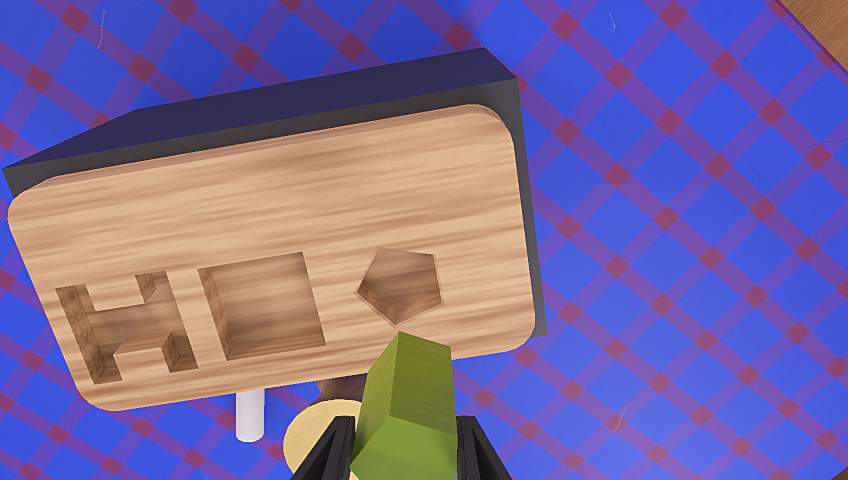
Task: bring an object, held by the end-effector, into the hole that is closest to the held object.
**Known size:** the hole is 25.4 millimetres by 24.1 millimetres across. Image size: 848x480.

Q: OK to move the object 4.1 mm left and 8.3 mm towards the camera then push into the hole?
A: No. Swing the object's tail end 7° away from the camera, pivoting on its tip. Twist it 10° counterclockwise, as seen from its tail end. Then make that move, and slide it straight in.
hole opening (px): [401, 285]
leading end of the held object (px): [413, 371]
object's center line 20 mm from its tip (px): [411, 410]
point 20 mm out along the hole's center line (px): [399, 318]
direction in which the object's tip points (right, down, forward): [0.01, -0.24, 0.97]
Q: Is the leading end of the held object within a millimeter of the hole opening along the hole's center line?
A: no
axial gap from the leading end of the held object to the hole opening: 32.5 mm
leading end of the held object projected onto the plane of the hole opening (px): [414, 311]
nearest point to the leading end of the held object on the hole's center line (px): [398, 341]
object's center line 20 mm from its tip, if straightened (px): [412, 420]
